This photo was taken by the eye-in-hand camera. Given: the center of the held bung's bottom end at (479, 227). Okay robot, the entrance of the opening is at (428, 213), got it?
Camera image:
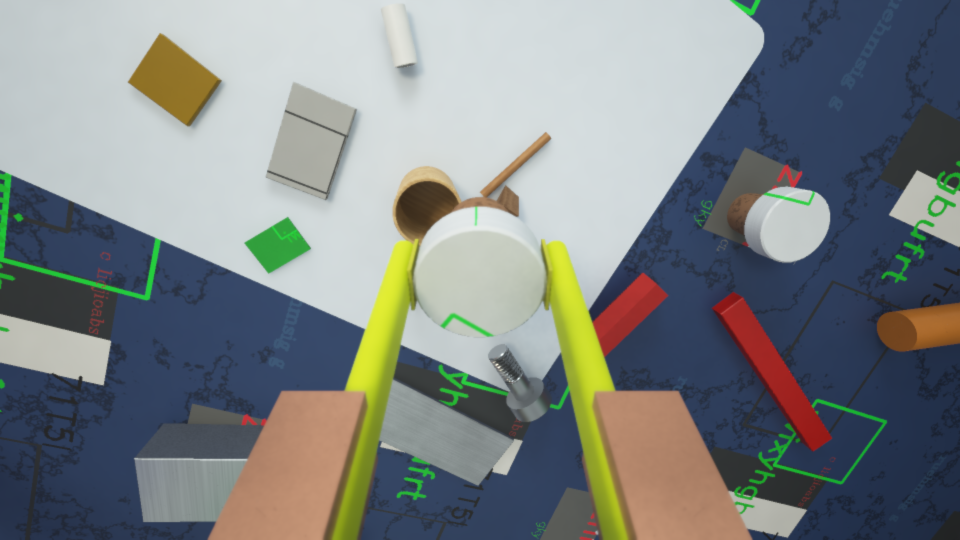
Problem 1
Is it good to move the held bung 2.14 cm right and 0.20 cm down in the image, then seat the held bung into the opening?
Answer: No. That move goes the wrong way. Tilt the held bung's back end 6.8° right and 13.1° up in the image, pivoting on its leading end. Shift the held bung 2.14 cm left and 0.20 cm down in the image. Then slide it straight in.

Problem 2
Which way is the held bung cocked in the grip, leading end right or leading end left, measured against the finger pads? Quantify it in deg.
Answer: 0.0°
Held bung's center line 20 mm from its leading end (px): (479, 250)
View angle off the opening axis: 11.3°
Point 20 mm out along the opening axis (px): (428, 222)
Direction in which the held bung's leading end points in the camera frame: [0.00, -0.52, 0.85]

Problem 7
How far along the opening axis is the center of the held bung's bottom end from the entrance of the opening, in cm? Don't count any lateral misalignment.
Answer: Hard to tell from nearly end-on: about 3.40 to 5.80 cm. A look from the side would help.
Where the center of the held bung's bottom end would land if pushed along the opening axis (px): (469, 208)
